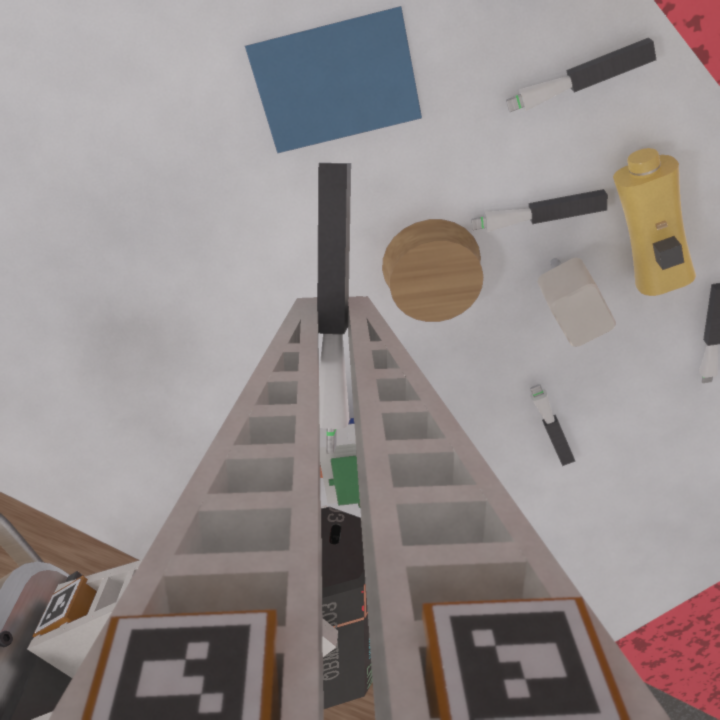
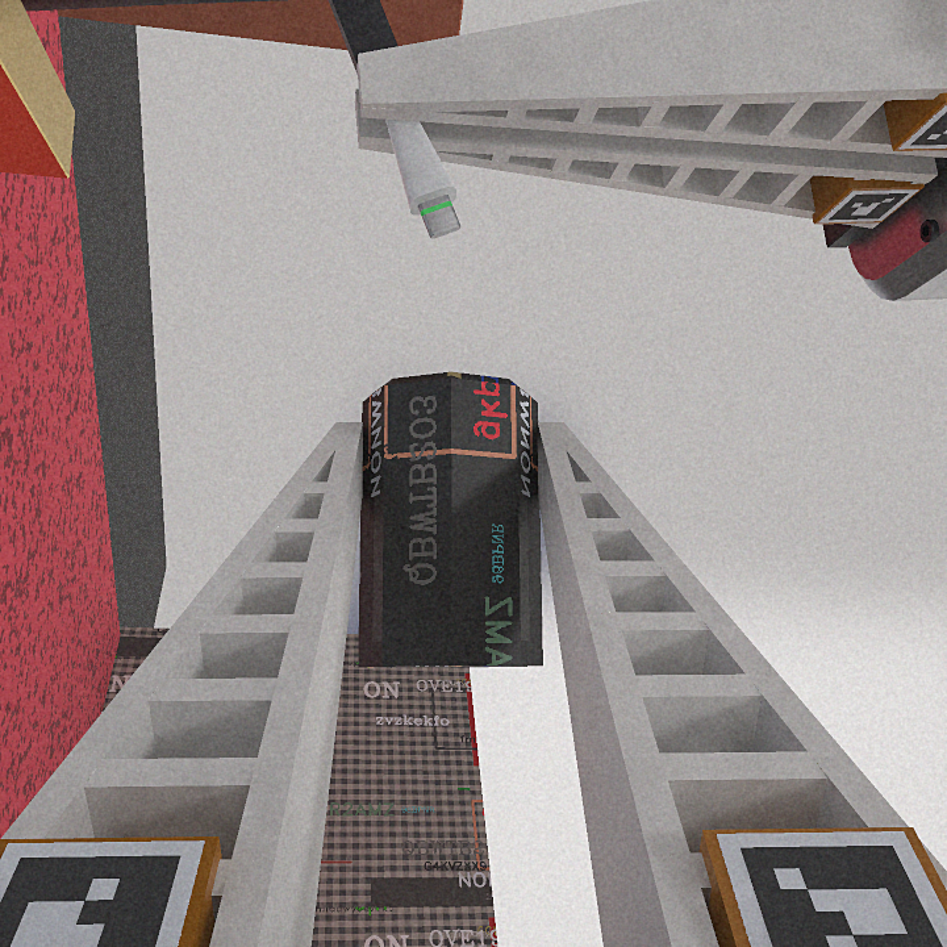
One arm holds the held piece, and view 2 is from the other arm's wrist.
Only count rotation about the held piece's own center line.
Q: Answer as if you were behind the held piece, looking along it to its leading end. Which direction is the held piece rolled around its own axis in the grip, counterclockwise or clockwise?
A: clockwise
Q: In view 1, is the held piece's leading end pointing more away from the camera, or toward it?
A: away
